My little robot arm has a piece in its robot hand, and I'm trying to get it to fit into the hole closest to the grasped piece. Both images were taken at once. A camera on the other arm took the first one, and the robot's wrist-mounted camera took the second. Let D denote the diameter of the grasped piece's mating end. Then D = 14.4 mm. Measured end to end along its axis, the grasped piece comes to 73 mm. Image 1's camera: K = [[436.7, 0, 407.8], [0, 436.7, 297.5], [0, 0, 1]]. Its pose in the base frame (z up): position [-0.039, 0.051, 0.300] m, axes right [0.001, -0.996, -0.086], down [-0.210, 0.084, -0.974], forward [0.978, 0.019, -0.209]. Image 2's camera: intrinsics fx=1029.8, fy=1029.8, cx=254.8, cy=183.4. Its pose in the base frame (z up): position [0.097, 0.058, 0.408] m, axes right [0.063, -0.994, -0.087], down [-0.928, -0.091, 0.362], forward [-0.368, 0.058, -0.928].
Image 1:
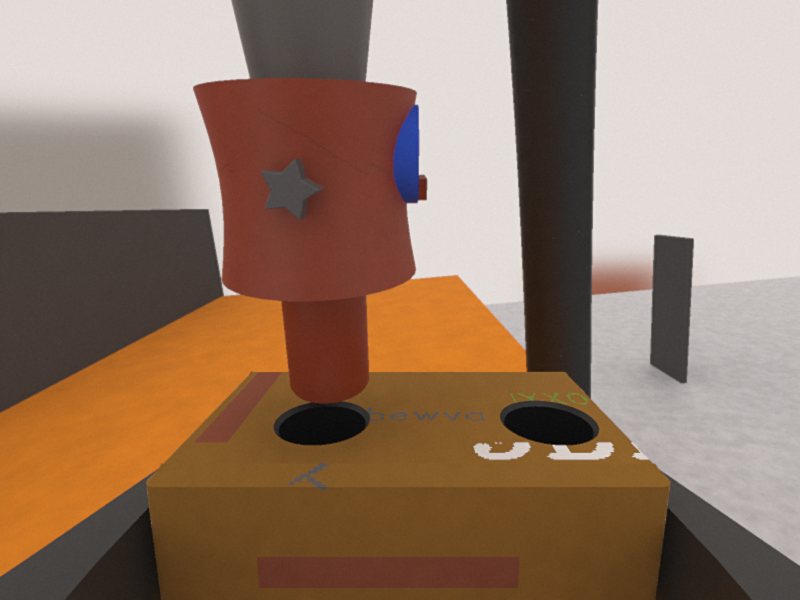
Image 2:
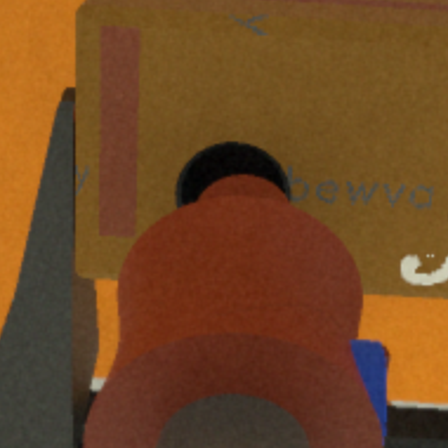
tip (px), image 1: x=330, y=382
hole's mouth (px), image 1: x=322, y=420
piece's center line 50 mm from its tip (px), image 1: x=309, y=83
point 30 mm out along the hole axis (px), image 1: x=316, y=261
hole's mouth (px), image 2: x=232, y=196
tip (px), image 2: x=243, y=215
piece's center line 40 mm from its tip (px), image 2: x=235, y=397
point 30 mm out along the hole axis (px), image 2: x=227, y=284
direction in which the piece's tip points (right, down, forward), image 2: [0.01, -0.49, 0.87]
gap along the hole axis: 7.6 mm
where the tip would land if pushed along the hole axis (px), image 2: x=244, y=196
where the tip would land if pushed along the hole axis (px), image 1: x=331, y=420

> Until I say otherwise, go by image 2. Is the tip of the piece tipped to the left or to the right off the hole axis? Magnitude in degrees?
0°

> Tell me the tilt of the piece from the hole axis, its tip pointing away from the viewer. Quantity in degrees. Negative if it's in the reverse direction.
-8

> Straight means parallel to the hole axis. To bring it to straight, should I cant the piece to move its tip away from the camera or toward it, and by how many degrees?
Tip away from the camera, 8°
